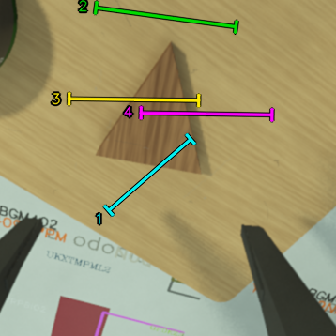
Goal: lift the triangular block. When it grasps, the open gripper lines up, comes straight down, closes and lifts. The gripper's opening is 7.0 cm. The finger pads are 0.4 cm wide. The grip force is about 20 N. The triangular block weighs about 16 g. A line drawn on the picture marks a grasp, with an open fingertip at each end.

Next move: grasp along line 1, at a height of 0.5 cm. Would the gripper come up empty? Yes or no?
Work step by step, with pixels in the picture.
Open fingertips: (108, 210) and (190, 139)
Way in: a finger hits the triangular block at (189, 142).
Answer: Yes
